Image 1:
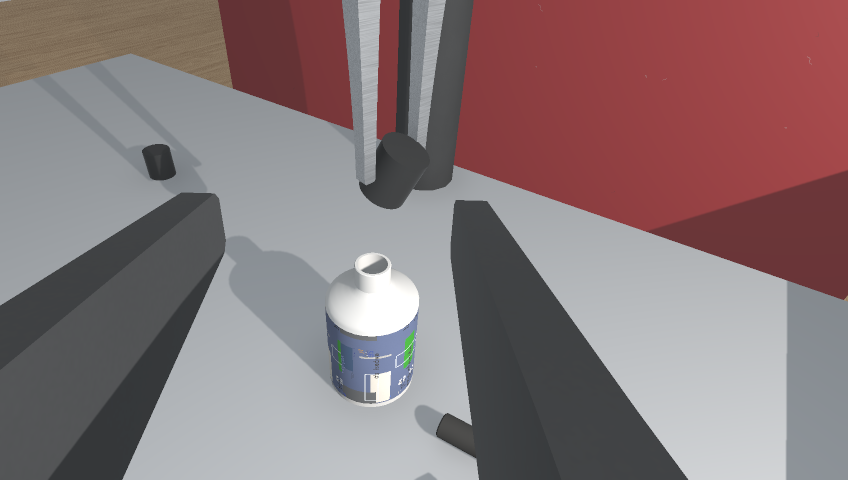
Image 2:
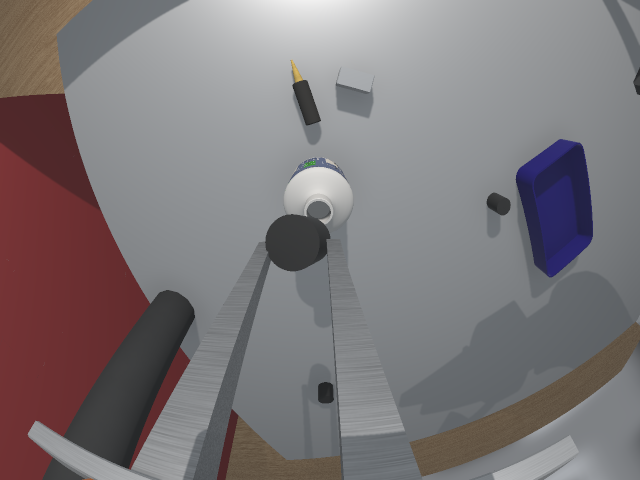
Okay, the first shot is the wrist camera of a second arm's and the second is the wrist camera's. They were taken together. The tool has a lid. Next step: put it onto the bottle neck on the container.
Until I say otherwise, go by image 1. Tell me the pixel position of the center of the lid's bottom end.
(381, 191)

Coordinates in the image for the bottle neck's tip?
(372, 263)

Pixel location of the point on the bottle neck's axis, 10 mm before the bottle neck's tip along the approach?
(372, 250)

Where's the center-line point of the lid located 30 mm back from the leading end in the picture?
(406, 150)

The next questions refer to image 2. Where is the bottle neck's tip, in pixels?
(318, 212)

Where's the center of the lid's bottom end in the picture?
(307, 240)

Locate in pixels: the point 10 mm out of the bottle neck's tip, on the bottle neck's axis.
(318, 217)

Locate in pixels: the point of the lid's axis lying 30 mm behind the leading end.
(291, 242)

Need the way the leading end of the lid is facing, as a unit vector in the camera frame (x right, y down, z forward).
[0.21, -0.04, 0.98]

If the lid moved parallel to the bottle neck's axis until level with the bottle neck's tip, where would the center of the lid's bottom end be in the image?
(309, 213)

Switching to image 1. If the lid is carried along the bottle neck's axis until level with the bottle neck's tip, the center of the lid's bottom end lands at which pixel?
(380, 258)

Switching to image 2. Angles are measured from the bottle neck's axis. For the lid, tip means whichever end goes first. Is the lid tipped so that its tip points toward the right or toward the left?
Its tip points toward the right.

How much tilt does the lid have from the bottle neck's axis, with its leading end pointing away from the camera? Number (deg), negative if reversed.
+21

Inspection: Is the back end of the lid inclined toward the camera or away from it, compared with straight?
The back end is inclined 21° toward the camera.

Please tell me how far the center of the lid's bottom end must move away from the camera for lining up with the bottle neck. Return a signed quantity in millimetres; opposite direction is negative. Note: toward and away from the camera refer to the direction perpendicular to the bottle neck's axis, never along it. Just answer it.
-1.1
